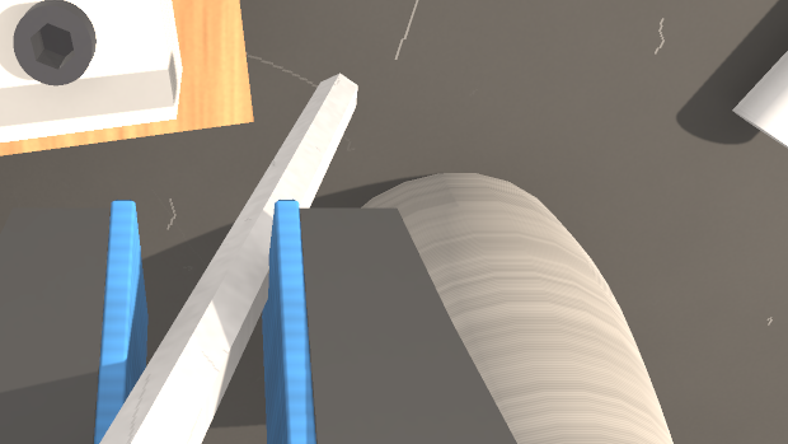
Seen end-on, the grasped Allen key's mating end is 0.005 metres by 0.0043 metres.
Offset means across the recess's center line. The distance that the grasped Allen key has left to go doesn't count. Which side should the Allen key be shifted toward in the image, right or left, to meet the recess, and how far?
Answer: Left, 34.1 mm
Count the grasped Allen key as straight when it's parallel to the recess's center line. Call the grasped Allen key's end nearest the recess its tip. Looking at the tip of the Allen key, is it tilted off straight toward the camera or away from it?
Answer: Toward
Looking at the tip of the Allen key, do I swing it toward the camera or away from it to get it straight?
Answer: Away
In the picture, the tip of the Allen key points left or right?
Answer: right
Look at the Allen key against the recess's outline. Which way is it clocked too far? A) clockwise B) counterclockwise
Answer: A
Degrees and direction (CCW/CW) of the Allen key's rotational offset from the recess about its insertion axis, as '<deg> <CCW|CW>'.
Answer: 8 CW
